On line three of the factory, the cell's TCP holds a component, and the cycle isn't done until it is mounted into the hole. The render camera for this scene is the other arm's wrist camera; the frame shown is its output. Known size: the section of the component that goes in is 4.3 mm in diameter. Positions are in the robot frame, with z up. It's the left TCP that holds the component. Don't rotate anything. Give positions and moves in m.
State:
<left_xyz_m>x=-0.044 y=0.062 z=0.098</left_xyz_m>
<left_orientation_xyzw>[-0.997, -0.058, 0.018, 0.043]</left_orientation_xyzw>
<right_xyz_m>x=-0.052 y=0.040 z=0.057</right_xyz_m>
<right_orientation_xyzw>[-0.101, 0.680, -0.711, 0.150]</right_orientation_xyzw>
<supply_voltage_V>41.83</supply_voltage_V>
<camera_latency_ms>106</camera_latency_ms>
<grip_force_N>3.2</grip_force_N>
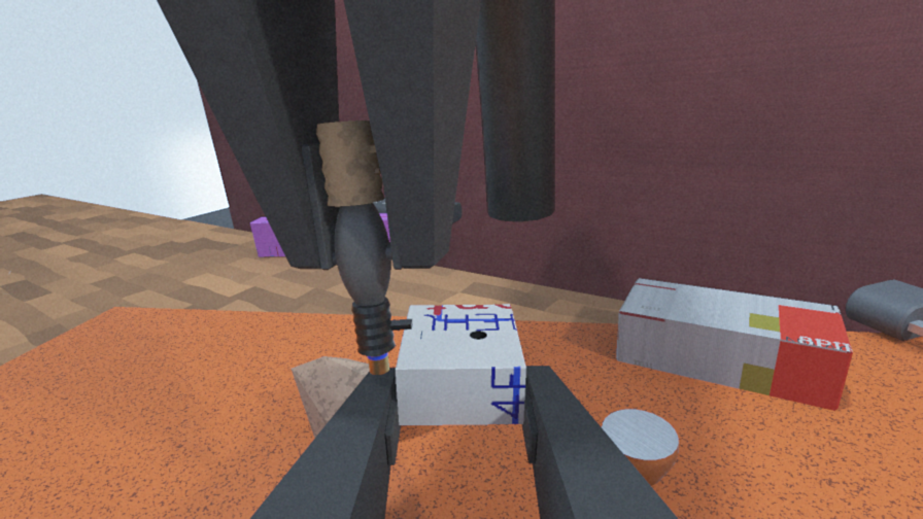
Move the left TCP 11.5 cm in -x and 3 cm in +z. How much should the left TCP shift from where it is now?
x=-0.115 y=0.000 z=0.030
